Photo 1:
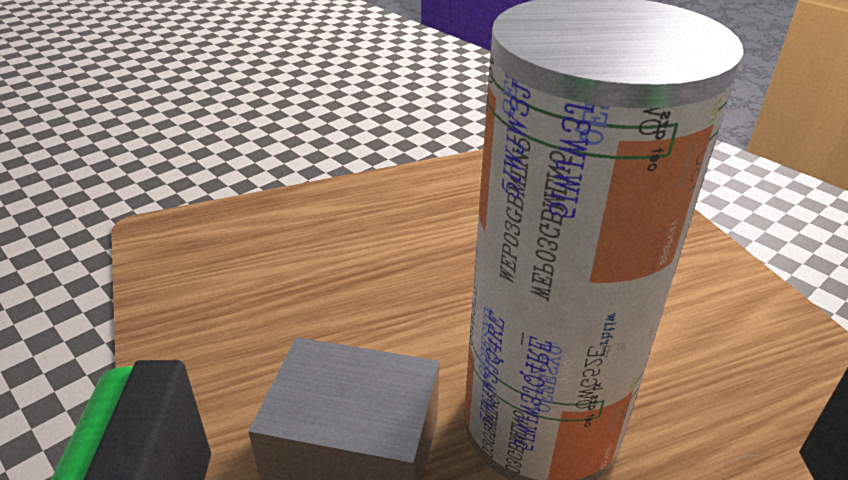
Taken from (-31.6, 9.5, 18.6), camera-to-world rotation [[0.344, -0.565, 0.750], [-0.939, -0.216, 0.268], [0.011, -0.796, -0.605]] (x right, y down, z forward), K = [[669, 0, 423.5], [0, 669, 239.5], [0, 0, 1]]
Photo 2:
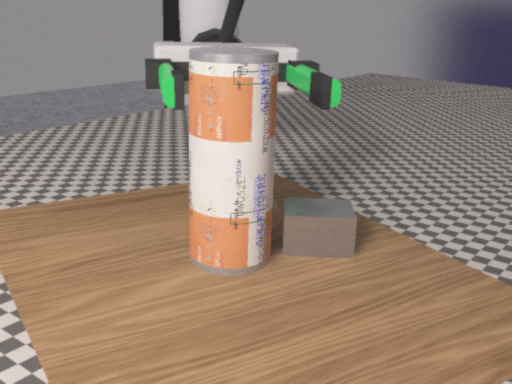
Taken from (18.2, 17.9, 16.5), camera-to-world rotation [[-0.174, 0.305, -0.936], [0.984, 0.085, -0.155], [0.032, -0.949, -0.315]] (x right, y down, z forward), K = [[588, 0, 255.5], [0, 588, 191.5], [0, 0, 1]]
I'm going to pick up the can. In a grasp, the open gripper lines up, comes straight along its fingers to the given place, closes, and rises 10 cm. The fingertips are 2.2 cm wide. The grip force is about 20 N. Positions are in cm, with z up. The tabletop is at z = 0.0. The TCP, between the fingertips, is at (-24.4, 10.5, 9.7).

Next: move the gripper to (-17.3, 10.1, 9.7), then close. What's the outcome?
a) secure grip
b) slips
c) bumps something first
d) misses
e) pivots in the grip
a
